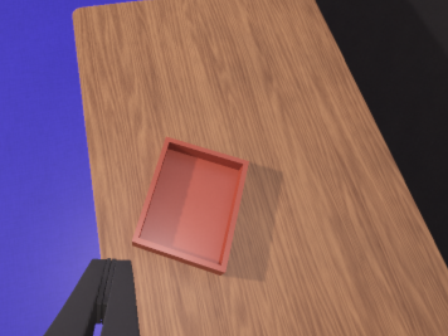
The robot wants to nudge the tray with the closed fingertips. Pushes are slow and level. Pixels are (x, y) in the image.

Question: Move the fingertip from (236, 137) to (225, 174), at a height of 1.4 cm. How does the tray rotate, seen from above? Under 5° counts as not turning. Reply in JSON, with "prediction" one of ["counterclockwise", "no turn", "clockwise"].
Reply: {"prediction": "clockwise"}
